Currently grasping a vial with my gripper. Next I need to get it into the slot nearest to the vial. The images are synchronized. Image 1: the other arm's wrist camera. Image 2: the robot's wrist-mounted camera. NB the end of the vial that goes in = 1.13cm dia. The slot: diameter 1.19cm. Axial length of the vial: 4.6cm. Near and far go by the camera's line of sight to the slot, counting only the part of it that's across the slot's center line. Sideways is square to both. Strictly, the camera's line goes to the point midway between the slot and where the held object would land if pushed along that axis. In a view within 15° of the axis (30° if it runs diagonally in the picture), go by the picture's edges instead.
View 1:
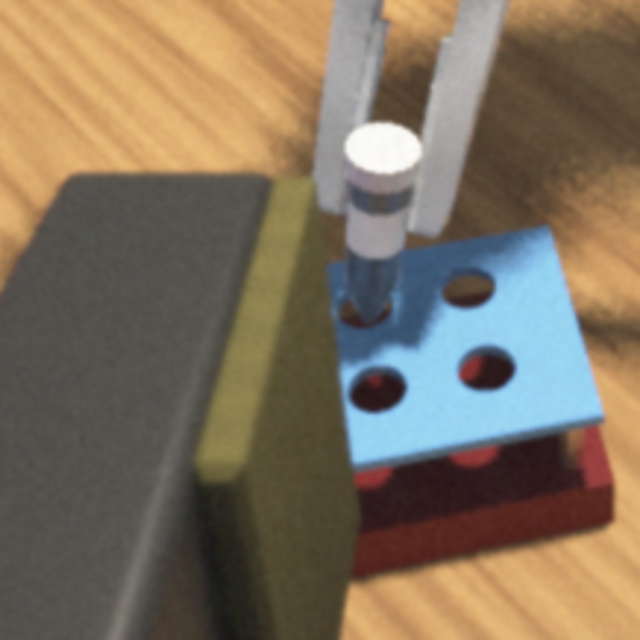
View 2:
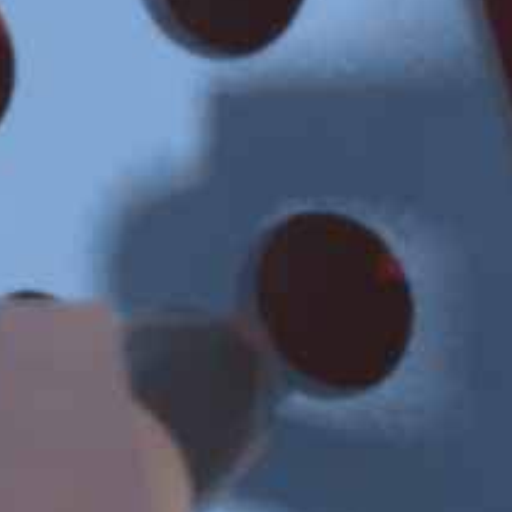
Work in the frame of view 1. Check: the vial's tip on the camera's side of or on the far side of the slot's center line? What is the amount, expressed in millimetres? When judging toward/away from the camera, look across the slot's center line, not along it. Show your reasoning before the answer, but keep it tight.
View 1: tip at [368, 317], slot at [364, 306]
View 2: tip at [248, 334], slot at [323, 306]
Let g be the gap along the axis, d the offset away from view 1's camera, and s the offset to the right in view 1
s ≈ 0.5 mm
In view 1 it looks -2.3 mm out along the axis: 0.67 g + 0.75 d = -2.3
In view 2 it looks 4.8 mm out along the axis: 0.45 g - 0.87 d + 0.18 s = 4.8
Solving: g = 1.7 mm, d = -4.6 mm
Answer: Camera's side, 4.6 mm

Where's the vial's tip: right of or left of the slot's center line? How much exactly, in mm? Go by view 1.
Right, 0.5 mm

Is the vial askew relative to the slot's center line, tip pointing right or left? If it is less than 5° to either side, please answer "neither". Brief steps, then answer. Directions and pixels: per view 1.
Tip at [368, 317]
30 mm back along its center line: [378, 209]
If it were straight, that would be at [354, 214]
The difference has a component of 24.3 px right
At about 5.25 px/mm, that's 24.3 / 5.25 = 4.6 mm
Its rear end leans asin(4.6 / 30) = 9° that way, so its tip points left
Answer: Left

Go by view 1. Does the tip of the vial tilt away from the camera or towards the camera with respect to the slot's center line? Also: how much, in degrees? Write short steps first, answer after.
Tip at [368, 317]
30 mm back along its center line: [378, 209]
If it were straight, that would be at [354, 214]
The difference has a component of 1.9 px away from the camera
At about 3.67 px/mm, that's 1.9 / 3.67 = 0.5 mm
Its rear end leans asin(0.5 / 30) = 1° that way, so its tip points towards the camera
Answer: Towards, 1°
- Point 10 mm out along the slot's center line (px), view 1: [359, 273]
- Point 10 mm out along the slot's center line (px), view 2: [251, 341]
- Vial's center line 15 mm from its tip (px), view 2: [149, 428]
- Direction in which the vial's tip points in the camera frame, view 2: [0.46, -0.37, 0.81]
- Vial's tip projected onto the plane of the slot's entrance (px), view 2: [260, 328]
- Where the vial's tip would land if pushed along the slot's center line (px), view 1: [369, 322]
